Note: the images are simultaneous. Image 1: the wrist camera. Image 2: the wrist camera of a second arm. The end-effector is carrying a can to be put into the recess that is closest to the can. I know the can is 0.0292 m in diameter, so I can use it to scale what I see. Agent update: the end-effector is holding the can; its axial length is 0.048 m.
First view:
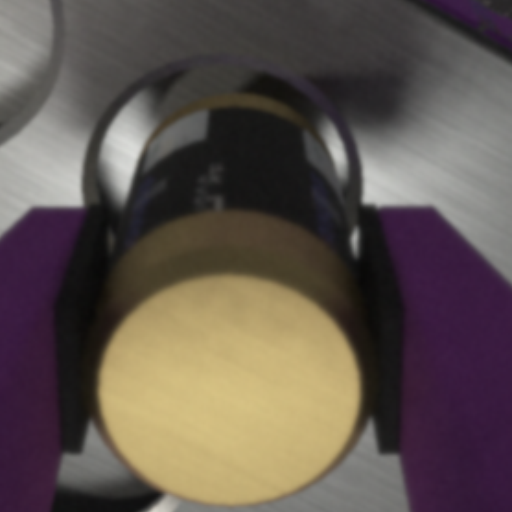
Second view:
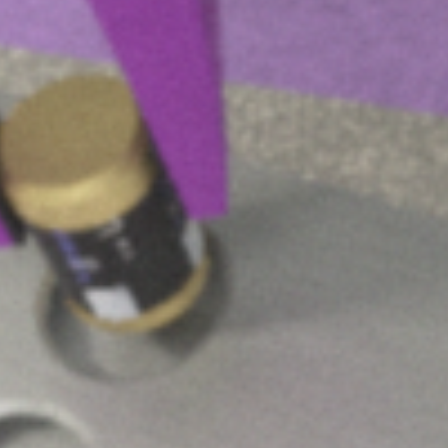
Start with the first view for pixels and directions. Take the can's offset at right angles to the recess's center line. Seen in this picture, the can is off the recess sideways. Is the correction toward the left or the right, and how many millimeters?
Toward the left, 2 mm

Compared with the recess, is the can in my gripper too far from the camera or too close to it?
It's too close to the camera.
